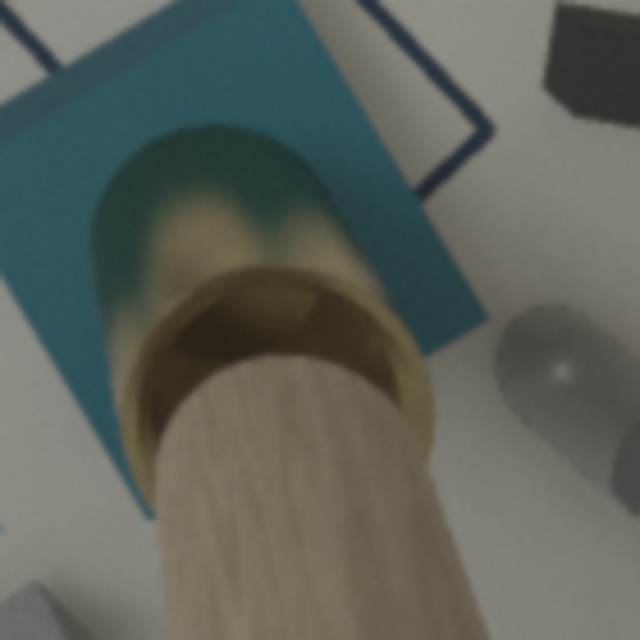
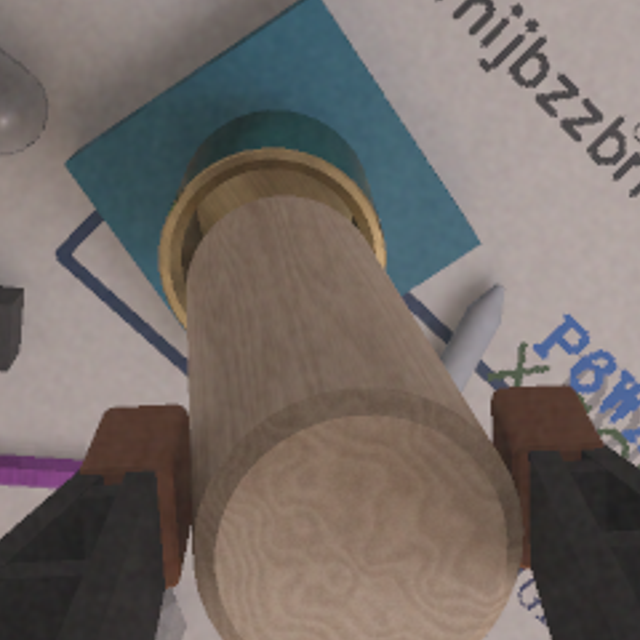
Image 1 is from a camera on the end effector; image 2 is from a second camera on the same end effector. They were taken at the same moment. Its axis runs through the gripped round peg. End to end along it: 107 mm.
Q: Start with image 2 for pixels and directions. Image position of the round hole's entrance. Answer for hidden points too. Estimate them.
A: [272, 261]

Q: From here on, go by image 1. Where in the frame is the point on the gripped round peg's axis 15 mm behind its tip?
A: [306, 559]

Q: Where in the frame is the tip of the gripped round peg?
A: [289, 481]

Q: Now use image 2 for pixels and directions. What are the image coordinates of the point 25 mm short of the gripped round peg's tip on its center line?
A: [294, 328]

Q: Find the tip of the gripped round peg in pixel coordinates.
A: [282, 288]

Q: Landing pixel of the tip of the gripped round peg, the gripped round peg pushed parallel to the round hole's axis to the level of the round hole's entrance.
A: [283, 266]

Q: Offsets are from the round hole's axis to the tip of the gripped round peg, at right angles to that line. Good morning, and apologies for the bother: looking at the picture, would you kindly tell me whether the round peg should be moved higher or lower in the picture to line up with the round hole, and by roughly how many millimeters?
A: Higher, by 1 mm

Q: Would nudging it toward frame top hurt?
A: No

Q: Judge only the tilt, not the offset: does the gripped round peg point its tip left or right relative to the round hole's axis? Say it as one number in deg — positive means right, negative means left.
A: -4

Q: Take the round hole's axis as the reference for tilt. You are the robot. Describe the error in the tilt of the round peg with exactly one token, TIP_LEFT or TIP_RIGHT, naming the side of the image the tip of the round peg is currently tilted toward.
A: TIP_LEFT

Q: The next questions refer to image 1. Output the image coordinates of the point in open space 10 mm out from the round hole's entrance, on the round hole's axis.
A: [294, 463]

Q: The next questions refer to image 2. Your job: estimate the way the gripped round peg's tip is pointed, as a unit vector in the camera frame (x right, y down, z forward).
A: [-0.13, -0.22, 0.97]

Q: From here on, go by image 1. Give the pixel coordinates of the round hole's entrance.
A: [278, 420]

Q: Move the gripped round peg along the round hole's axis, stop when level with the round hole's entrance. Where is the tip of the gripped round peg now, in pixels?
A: [264, 412]

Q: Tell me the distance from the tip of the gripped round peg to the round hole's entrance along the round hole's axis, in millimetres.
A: 16
